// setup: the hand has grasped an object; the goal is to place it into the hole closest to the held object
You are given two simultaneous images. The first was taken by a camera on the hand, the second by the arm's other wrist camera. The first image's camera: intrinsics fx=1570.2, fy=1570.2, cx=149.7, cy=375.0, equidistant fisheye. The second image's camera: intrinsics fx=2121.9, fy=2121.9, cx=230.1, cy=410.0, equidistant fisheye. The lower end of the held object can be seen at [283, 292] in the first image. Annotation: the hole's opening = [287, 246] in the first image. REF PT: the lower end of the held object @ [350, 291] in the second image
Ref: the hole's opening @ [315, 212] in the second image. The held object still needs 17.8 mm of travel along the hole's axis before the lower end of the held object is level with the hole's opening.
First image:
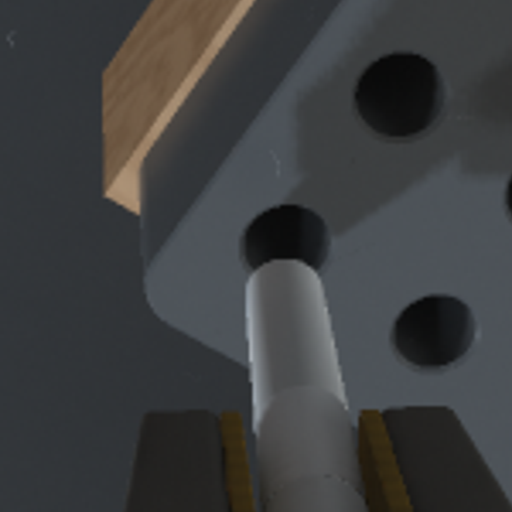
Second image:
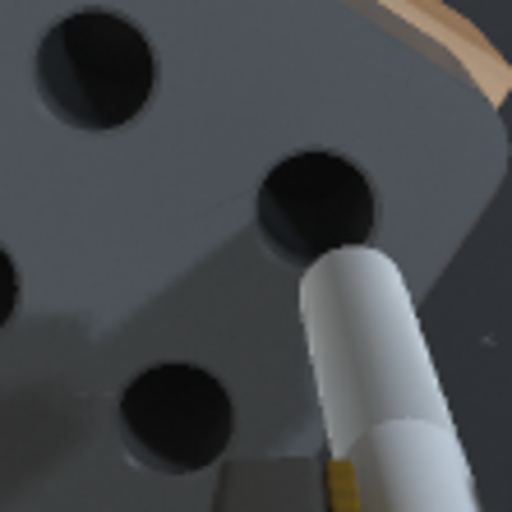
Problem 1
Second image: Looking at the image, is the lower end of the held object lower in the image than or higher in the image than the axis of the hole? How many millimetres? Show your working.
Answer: Tip at [350, 291], hole at [315, 212]
Gap along the axis ≈ 17.8 mm
Pushed straight in, it lands at [341, 245]
Its miss has a component of 33.6 px down in the image
Scale that way ≈ 10.42 px/mm
Offset = 33.6 / 10.42 = 3.2 mm
Final answer: Lower, 3.2 mm
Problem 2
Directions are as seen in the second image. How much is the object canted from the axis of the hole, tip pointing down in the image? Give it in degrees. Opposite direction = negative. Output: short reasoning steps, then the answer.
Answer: Tip at [350, 291]
30 mm back along its center line: [393, 443]
If it were straight, that would be at [370, 393]
The difference has a component of 51.5 px down in the image
At about 13.16 px/mm, that's 51.5 / 13.16 = 3.9 mm
Its tail end leans asin(3.9 / 30) = 7° that way, so its tip points up in the image
Final answer: -7
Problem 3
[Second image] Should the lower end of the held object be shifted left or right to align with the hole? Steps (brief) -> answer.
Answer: Tip at [350, 291], hole at [315, 212]
Gap along the axis ≈ 17.8 mm
Pushed straight in, it lands at [341, 245]
Its miss has a component of 27.2 px right
Scale that way ≈ 10.67 px/mm
Offset = 27.2 / 10.67 = 2.5 mm
Final answer: Left
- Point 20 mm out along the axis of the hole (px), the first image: [306, 325]
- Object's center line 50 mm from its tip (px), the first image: [313, 502]
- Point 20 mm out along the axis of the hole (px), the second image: [322, 261]
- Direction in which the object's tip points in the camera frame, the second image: [-0.05, -0.42, 0.91]
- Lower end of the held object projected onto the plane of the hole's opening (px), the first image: [268, 224]
